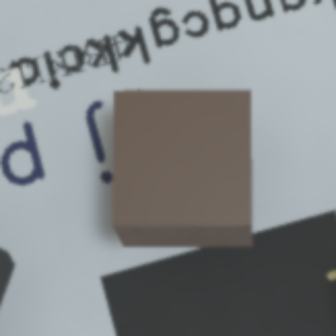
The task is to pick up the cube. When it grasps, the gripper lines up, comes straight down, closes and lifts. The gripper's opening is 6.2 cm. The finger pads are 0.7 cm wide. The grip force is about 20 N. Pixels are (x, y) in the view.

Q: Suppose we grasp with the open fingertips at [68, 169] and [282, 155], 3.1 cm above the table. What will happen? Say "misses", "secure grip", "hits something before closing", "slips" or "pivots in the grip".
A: secure grip
